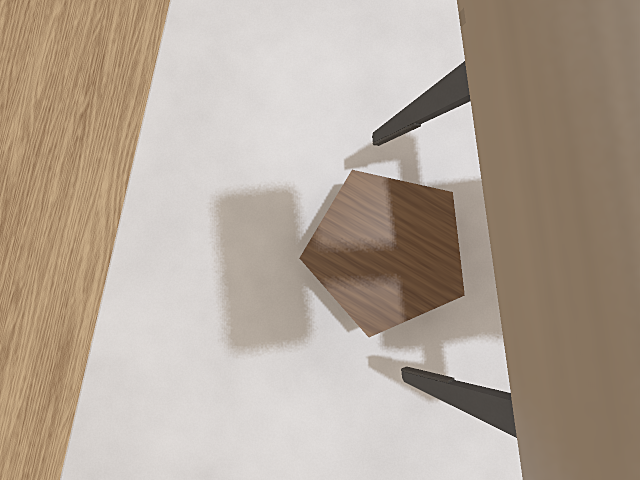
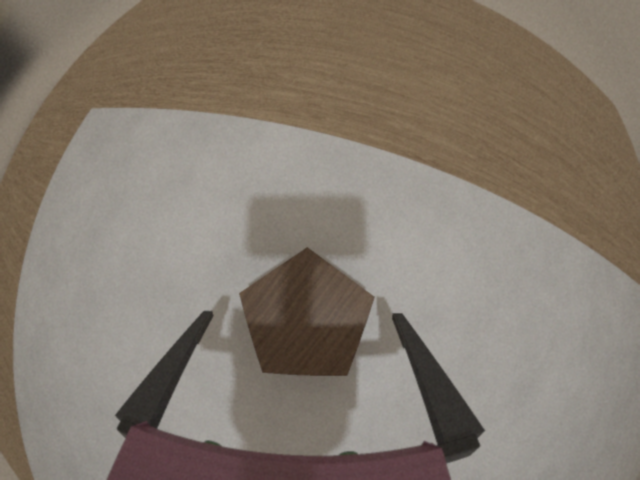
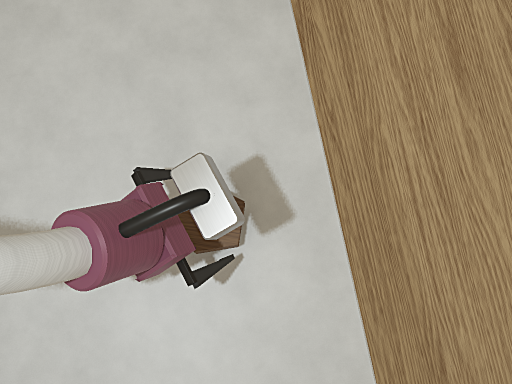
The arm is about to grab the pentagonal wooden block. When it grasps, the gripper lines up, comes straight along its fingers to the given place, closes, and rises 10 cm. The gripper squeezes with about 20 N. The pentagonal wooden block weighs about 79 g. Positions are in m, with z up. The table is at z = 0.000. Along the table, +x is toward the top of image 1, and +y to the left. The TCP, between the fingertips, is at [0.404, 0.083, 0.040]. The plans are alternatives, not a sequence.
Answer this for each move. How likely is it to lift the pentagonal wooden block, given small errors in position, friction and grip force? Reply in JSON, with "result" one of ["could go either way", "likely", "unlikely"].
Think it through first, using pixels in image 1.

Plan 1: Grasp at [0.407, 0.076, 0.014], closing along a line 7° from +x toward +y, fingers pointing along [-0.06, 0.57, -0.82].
Open fingertips: [381, 156] and [405, 346]
Their height above the table: 0.014 m
Way in: clear.
The fingers overlap it by 0.022 m from their tips.
Width at the pads: 0.068 m
Once gripped, the pads press on it about 20° from head-on.
Weight: about 79 g
Center of mass: [381, 250]
The pads can hold that.
Answer: {"result": "likely"}

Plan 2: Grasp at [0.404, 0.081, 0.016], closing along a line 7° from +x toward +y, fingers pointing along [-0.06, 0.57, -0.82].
Open fingertips: [372, 159] and [396, 352]
Their height above the table: 0.016 m
Way in: clear.
The fingers overlap it by 0.019 m from their tips.
Width at the pads: 0.072 m
Once gripped, the pads press on it about 20° from head-on.
Weight: about 79 g
Center of mass: [381, 250]
The pads can hold that.
Answer: {"result": "likely"}

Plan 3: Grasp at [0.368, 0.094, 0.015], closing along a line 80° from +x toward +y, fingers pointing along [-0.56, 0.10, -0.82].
Open fingertips: [264, 306] and [455, 341]
Their height above the table: 0.015 m
Way in: clear.
The fingers overlap it by 0.021 m from their tips.
They meet a corner or a slope.
That's too steep for friction to hold.
Answer: {"result": "unlikely"}
